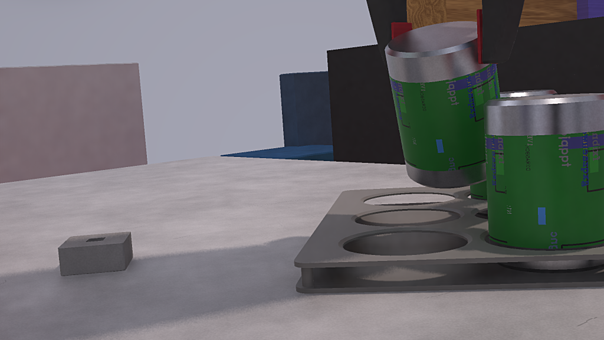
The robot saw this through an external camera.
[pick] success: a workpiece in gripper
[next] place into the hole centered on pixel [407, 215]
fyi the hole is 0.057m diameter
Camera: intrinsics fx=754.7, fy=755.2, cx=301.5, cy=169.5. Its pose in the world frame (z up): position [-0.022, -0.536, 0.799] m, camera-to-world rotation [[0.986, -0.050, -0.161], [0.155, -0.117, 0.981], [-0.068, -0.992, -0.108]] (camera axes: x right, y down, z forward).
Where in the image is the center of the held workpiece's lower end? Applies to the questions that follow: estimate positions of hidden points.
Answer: [457, 167]
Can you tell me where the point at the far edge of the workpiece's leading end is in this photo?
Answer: [453, 149]
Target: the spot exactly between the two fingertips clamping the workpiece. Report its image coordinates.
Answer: [443, 67]
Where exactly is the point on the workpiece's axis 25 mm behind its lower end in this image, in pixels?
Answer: [450, 124]
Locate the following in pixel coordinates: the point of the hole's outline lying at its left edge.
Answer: [354, 217]
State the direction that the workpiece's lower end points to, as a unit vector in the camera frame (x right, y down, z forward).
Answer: [0.22, 0.90, 0.39]
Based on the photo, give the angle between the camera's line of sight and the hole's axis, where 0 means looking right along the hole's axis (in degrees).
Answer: 80
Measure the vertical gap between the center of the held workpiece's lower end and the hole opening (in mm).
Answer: 25.0
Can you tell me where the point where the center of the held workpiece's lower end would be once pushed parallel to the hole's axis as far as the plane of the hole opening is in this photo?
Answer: [459, 213]
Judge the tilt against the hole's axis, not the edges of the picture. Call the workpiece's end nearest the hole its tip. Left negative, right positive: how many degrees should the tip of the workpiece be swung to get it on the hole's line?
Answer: -6°
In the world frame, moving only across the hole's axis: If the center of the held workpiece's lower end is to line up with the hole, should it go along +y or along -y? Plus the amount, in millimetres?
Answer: Unclear from this view: somewhere between 9.0 mm -y and 4.0 mm +y. I'd look again from closer, or from another side.
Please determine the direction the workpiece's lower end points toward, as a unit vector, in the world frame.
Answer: [0.11, 0.31, -0.95]
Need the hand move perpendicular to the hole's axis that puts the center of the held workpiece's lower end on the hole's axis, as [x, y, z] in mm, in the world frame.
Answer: [-27.7, 0.8, 0.0]
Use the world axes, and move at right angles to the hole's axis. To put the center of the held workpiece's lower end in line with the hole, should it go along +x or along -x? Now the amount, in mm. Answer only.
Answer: 27.7 mm -x
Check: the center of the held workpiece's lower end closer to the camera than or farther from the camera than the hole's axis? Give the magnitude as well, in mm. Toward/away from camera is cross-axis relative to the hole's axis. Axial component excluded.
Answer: Unclear from this view: probably between 12.0 mm closer and 1.0 mm farther. I'd look again from closer, or from another side.
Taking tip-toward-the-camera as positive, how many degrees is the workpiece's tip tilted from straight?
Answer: -18 degrees
